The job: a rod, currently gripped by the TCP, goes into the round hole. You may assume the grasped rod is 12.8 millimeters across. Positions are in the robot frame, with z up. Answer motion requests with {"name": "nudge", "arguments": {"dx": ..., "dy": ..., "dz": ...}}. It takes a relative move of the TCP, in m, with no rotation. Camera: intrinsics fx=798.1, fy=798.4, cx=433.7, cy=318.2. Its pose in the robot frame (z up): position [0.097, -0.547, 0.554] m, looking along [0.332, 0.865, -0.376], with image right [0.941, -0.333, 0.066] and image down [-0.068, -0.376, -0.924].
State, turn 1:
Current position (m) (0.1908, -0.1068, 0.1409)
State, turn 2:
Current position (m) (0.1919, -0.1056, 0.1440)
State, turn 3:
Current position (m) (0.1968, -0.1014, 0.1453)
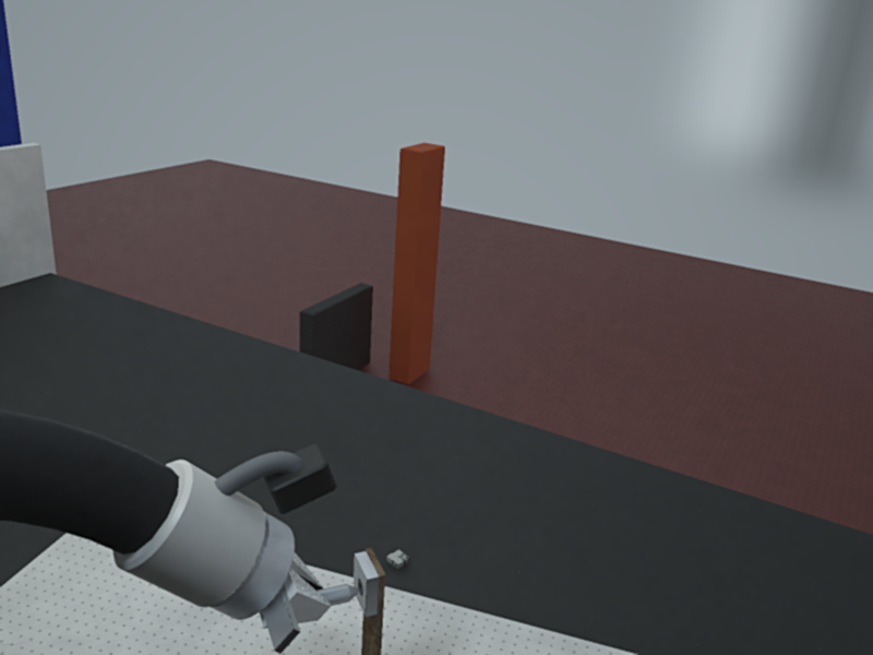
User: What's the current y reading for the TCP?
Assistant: -0.1014 m
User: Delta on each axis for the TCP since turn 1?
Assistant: (0.0060, 0.0054, 0.0044)
